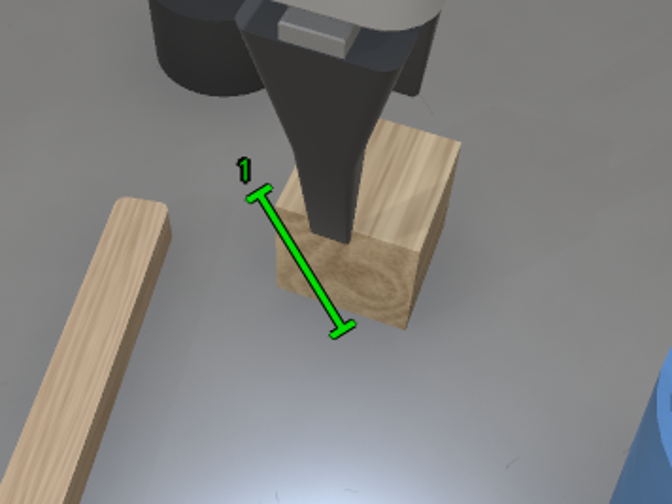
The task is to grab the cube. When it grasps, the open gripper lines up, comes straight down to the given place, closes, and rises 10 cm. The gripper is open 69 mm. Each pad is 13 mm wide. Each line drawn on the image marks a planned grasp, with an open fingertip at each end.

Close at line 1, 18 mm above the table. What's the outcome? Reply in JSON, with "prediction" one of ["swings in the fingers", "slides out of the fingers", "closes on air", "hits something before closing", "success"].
{"prediction": "slides out of the fingers"}
